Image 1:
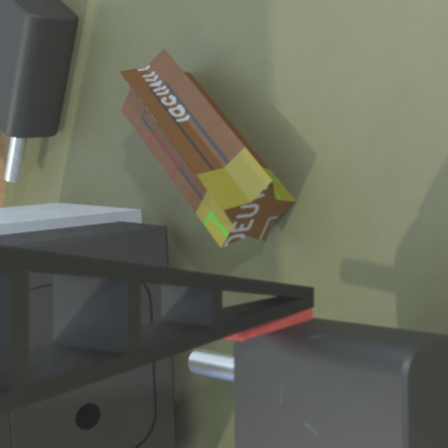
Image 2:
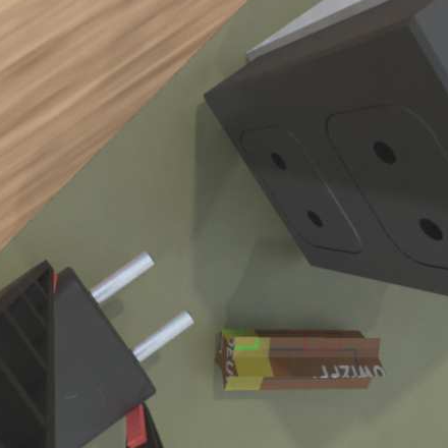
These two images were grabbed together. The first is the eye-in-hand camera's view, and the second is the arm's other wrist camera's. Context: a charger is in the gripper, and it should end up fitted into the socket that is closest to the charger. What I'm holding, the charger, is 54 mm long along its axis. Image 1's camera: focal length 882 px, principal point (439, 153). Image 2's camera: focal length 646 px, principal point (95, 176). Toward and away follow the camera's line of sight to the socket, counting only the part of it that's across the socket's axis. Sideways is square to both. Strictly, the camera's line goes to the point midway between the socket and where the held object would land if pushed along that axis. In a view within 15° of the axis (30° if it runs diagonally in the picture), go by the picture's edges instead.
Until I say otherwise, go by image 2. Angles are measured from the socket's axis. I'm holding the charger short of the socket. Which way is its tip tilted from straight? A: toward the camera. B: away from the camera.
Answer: A
